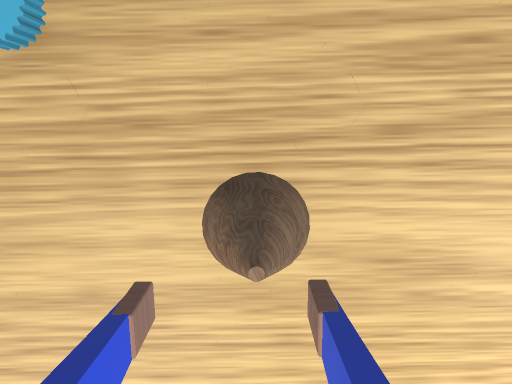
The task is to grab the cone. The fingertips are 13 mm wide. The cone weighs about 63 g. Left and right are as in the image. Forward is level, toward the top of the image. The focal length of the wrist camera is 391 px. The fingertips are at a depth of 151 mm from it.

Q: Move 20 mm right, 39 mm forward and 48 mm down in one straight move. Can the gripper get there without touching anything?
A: Yes.
